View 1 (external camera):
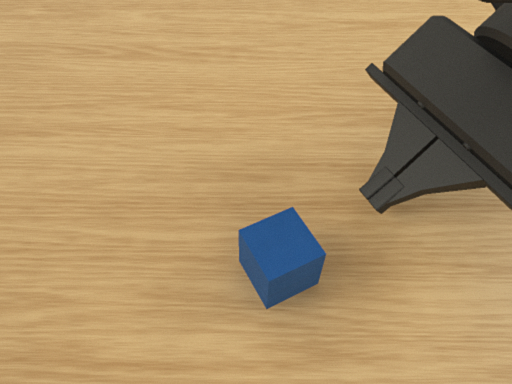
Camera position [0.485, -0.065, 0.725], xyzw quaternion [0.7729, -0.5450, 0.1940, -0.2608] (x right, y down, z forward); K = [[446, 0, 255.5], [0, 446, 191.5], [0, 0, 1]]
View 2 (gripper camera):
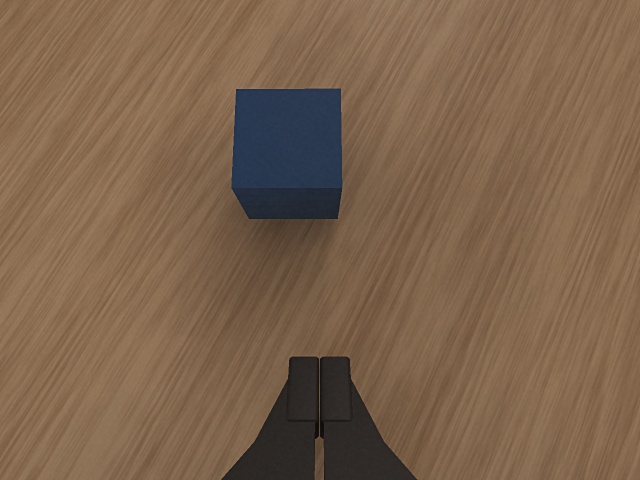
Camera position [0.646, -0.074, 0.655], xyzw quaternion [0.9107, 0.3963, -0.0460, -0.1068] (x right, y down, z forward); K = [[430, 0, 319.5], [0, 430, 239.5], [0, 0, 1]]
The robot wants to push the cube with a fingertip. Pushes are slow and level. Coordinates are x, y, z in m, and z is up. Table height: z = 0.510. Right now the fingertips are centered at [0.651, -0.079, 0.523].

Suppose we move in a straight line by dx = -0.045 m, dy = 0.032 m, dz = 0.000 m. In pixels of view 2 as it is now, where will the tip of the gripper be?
[297, 189]

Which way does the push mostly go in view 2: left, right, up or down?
up

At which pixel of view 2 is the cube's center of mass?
[291, 159]

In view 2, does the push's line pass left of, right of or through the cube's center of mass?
Through it

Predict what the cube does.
It slides along with almost no turn.

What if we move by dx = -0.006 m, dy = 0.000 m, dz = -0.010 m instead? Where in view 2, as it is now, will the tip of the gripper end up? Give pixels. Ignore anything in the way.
[305, 349]
